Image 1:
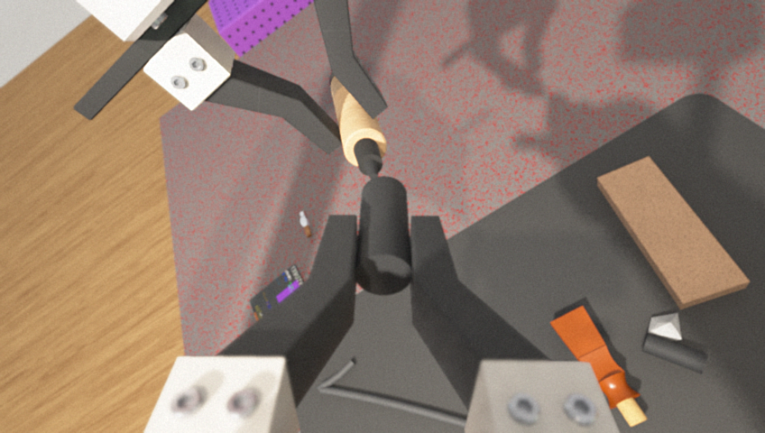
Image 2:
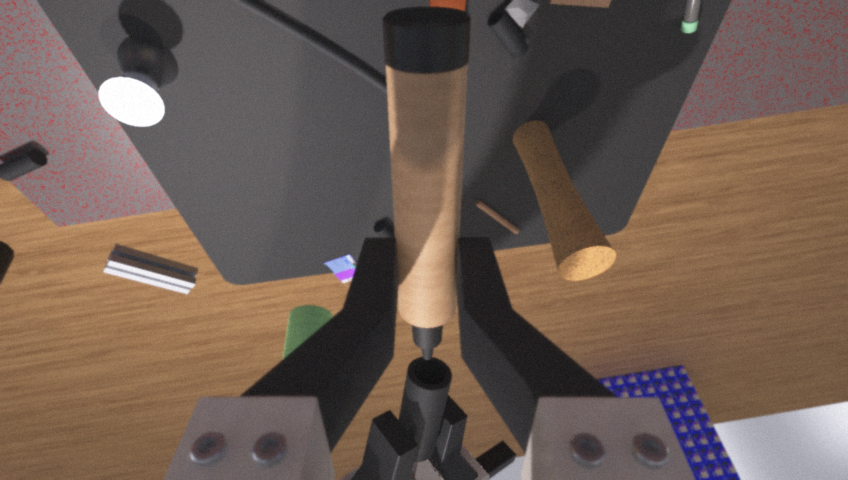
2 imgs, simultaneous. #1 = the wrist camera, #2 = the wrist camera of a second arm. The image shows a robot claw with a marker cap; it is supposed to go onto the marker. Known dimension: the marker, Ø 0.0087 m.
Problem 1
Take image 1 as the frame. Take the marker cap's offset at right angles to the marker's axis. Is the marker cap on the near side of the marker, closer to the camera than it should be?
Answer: No
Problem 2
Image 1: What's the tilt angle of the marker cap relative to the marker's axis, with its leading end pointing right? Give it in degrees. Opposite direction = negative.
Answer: +10
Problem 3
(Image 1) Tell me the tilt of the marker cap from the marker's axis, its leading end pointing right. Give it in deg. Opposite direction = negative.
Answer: +10
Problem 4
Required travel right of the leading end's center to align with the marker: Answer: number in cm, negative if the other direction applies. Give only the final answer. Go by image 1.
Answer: -0.1
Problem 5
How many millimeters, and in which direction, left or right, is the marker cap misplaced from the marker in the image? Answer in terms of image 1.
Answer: 1 mm, right
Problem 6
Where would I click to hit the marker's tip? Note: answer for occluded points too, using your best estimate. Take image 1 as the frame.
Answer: (374, 177)
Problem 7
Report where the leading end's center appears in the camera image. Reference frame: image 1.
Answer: (384, 194)
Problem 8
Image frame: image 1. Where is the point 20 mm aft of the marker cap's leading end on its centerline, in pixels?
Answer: (383, 239)
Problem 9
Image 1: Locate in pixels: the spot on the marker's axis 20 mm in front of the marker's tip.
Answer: (385, 215)
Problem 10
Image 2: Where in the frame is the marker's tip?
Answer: (427, 356)
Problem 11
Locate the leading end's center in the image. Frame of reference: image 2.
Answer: (429, 371)
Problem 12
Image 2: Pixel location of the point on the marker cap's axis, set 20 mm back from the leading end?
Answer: (420, 417)
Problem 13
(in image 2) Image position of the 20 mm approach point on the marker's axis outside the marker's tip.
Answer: (427, 399)
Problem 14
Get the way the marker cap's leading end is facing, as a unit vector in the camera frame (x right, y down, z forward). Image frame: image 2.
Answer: [0.14, -0.85, -0.50]
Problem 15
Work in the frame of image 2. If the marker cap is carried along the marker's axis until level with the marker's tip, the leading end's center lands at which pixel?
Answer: (429, 351)
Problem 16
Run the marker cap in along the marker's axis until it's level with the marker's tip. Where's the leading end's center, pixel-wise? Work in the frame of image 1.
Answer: (379, 179)
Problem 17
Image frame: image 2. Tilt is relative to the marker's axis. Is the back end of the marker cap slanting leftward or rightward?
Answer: It slants leftward.
